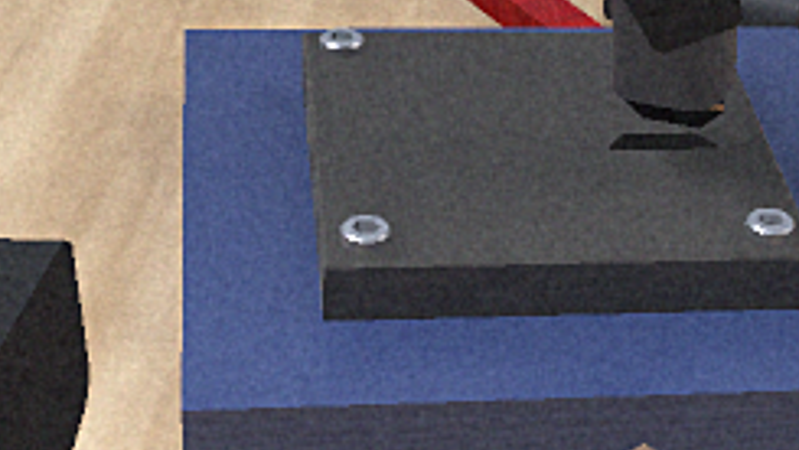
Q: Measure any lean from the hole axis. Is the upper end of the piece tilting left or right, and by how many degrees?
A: Left, 5 degrees

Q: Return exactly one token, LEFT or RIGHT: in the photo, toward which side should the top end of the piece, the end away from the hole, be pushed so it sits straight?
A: RIGHT

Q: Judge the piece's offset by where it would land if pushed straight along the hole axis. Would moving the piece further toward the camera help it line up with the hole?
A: No

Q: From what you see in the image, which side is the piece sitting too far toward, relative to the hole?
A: The right

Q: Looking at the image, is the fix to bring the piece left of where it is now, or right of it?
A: The fix is to bring it left.

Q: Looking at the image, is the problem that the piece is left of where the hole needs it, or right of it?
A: It's right of it.

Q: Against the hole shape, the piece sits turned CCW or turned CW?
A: CW

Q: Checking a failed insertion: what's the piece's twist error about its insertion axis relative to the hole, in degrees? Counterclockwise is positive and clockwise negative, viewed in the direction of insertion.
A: -29°
